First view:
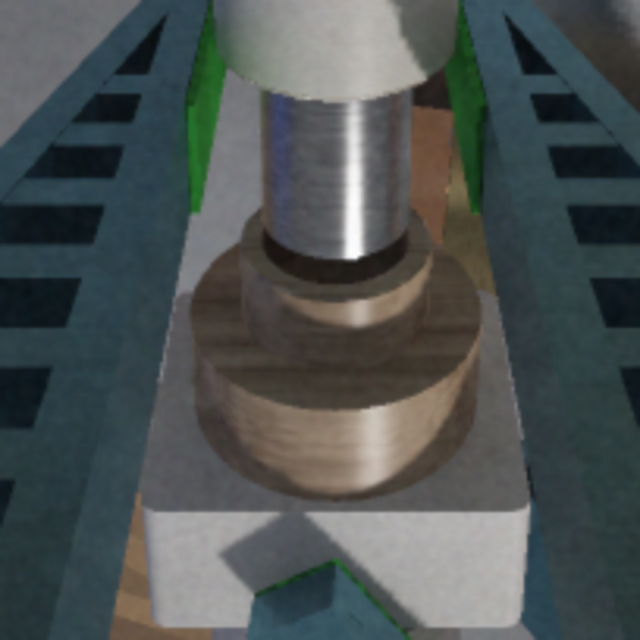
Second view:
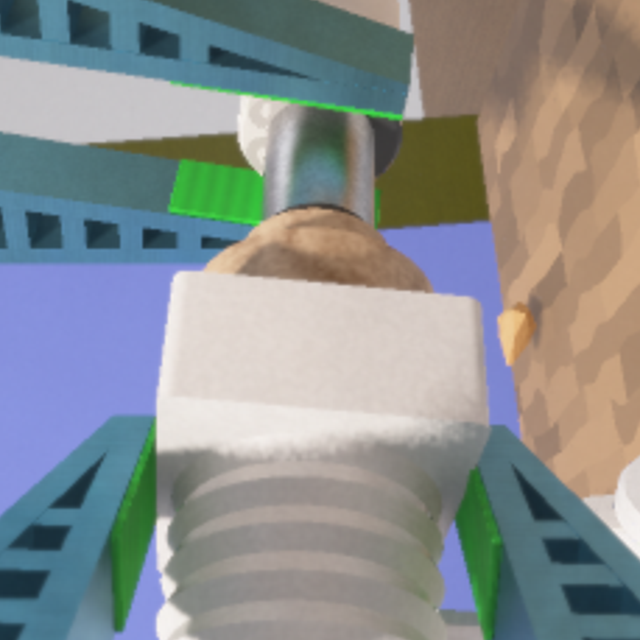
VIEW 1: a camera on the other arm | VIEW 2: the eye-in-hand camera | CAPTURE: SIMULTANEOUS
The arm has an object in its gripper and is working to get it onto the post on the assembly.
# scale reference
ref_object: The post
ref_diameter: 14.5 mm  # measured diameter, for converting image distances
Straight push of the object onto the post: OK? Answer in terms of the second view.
Yes. It's lined up and straight, so push it straight on.
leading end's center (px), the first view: (335, 236)
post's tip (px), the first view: (335, 212)
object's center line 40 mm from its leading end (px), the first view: (336, 530)
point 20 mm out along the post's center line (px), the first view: (335, 369)
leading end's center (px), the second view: (316, 261)
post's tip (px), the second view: (316, 243)
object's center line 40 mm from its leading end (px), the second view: (304, 549)
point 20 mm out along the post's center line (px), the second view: (312, 372)
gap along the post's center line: 3 mm
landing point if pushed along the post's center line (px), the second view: (316, 243)
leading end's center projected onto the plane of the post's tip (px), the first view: (335, 212)
